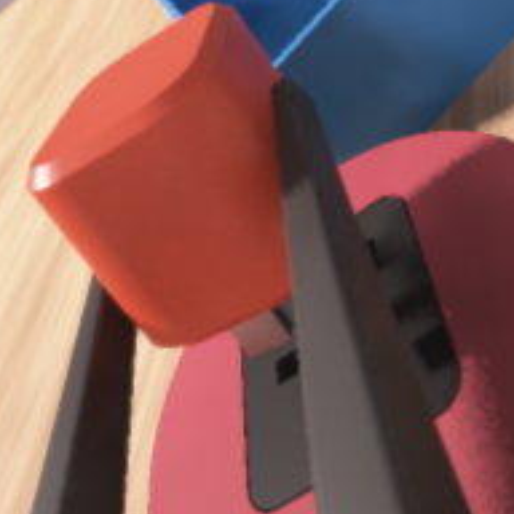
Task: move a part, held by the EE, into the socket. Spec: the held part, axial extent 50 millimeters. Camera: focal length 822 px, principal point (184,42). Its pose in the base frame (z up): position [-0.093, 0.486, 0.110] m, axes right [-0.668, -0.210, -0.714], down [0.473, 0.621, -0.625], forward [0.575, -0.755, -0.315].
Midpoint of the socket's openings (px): (331,338)
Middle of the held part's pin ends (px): (312,324)
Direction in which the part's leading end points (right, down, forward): [0.58, 0.79, 0.19]
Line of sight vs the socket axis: 52 deg
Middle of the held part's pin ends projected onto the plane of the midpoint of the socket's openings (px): (330,338)
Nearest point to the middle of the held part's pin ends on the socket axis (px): (312,323)
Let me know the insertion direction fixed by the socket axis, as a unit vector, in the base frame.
[0.00, 0.00, -1.00]
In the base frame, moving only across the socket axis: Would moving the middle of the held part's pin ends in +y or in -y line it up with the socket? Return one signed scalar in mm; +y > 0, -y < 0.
-0.1
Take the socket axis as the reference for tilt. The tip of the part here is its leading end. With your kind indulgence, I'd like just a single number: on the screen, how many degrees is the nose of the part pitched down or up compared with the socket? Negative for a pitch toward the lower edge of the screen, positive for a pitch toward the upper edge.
-14°
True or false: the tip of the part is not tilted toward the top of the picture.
True
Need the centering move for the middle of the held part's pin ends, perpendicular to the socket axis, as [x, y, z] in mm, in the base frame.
[-0.1, -0.1, 0.0]
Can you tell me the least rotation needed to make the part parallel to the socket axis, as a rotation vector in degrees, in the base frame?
[-13, 6, 0]
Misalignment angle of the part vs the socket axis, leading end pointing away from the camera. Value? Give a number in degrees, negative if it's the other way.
-5
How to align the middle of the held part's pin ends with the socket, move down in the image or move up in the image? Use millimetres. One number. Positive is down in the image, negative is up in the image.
-0.2
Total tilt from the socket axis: 14 deg
